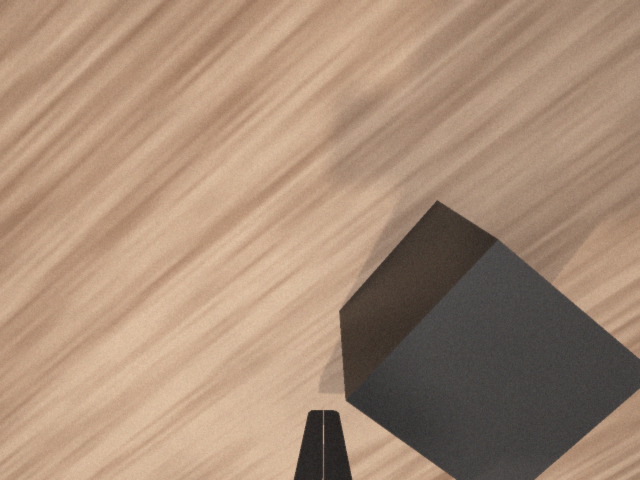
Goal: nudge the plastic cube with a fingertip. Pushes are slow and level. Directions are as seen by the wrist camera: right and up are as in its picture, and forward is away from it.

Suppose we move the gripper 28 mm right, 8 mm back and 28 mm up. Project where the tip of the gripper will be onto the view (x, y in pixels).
(419, 329)

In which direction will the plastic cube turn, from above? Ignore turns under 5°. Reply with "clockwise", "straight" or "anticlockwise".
straight
